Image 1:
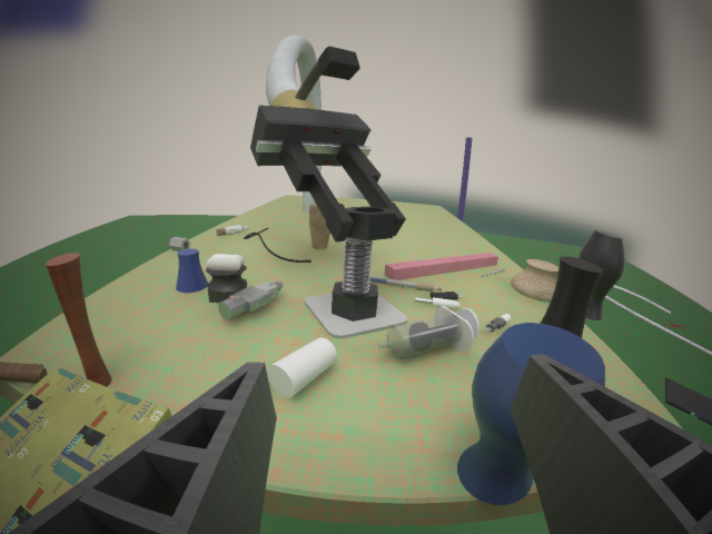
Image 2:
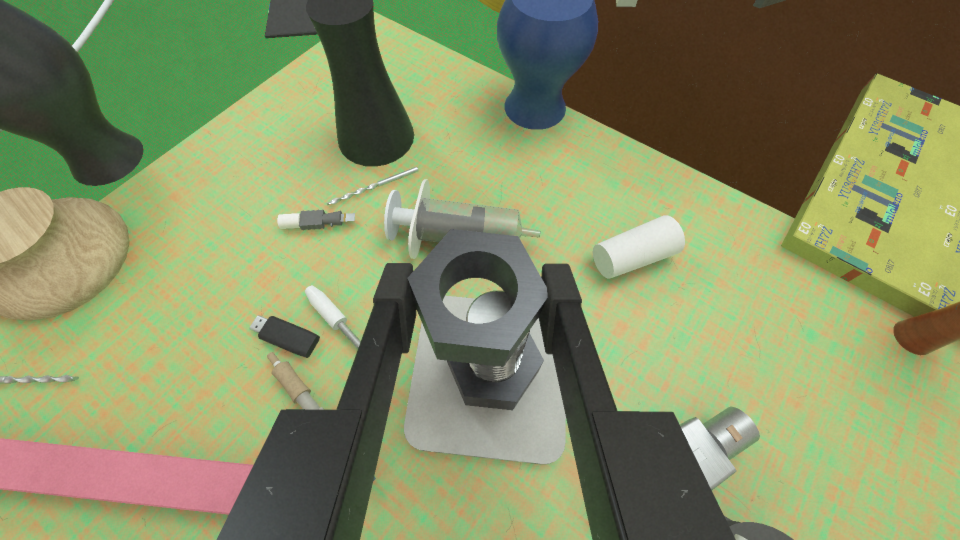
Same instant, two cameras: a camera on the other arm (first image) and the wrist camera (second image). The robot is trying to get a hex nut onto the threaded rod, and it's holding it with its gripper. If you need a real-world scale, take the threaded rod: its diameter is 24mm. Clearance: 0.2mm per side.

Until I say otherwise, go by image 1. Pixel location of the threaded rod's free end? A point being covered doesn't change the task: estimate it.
(359, 238)
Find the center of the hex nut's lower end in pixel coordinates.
(368, 234)
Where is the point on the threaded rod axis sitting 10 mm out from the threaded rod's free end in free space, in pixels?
(359, 227)
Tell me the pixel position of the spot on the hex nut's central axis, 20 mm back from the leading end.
(369, 210)
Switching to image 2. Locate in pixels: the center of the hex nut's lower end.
(476, 309)
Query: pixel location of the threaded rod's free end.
(498, 318)
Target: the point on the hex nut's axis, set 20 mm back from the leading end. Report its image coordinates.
(478, 286)
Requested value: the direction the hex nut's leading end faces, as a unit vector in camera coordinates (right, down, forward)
[-0.03, 0.44, 0.90]
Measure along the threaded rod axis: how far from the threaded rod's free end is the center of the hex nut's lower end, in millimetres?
3.7 mm
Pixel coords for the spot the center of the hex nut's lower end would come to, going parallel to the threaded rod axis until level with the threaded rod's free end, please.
(476, 313)
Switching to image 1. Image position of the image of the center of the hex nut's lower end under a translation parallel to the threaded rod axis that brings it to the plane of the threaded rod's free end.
(368, 238)
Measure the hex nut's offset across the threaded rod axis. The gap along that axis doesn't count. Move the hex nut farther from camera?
No
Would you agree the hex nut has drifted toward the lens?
No
